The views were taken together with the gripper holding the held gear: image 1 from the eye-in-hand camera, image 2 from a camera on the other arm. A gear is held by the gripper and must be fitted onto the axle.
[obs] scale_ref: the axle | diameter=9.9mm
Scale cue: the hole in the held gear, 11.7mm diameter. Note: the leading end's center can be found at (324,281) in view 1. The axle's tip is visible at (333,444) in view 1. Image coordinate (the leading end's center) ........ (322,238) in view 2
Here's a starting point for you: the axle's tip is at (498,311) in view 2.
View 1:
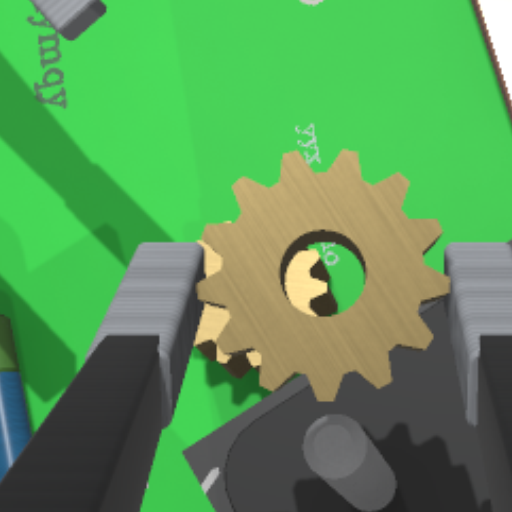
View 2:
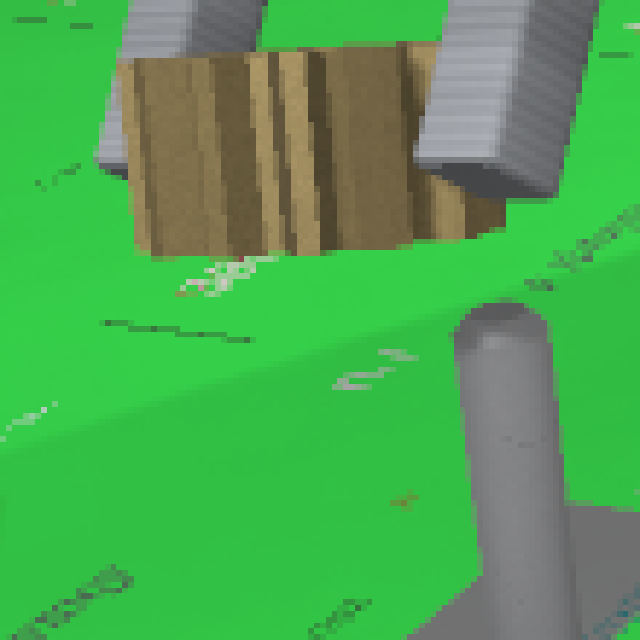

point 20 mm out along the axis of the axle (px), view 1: (312,421)
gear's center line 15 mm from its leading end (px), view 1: (323,274)
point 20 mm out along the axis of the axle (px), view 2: (475,114)
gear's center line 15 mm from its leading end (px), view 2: (308,70)
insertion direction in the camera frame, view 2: [0.10, 0.85, 0.51]
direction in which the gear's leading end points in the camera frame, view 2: [0.06, 0.95, 0.29]
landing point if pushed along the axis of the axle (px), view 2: (344,384)
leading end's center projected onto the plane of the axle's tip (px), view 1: (338,306)

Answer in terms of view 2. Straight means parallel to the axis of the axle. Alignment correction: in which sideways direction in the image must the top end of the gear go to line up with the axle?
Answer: Left

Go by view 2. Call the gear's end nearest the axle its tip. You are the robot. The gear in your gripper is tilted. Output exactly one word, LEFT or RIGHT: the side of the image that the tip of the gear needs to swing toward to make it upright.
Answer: RIGHT

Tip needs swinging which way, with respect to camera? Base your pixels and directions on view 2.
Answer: Away from the camera.

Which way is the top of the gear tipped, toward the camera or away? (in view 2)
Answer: away

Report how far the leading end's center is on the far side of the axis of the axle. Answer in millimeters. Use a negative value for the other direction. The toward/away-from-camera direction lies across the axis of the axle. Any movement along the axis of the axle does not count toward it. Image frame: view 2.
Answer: -14.6

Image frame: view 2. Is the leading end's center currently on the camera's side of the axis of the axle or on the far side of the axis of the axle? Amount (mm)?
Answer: camera's side, 14.6 mm

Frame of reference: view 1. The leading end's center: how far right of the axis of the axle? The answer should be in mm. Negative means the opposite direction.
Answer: 0.7

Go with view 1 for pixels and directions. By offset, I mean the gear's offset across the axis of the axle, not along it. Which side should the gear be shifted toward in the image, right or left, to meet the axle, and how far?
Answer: Left, 0.7 mm
